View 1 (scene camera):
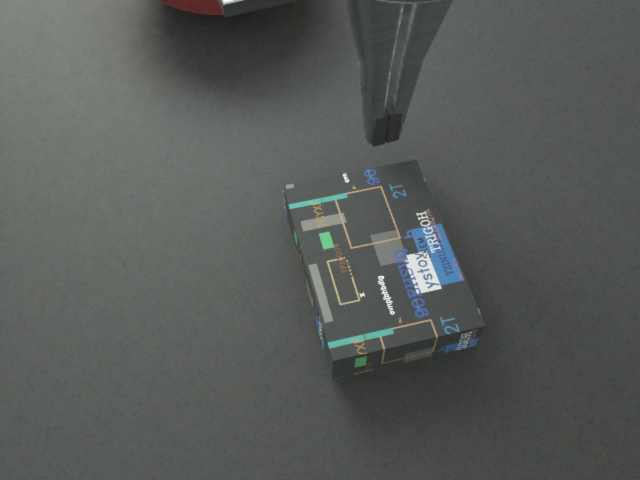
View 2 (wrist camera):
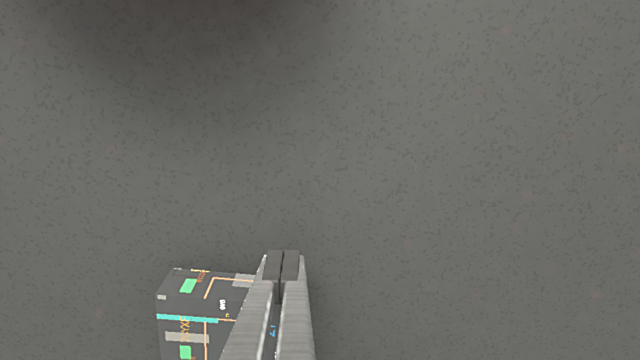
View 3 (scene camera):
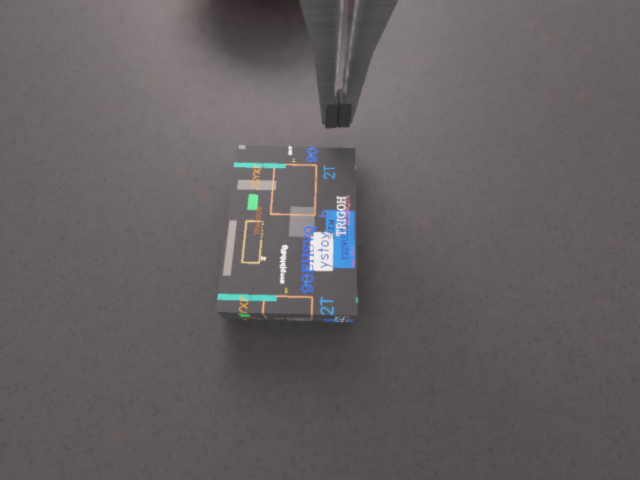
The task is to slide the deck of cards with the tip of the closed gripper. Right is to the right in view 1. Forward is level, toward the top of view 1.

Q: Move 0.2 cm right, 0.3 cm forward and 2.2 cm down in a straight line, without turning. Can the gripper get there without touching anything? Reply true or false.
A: false
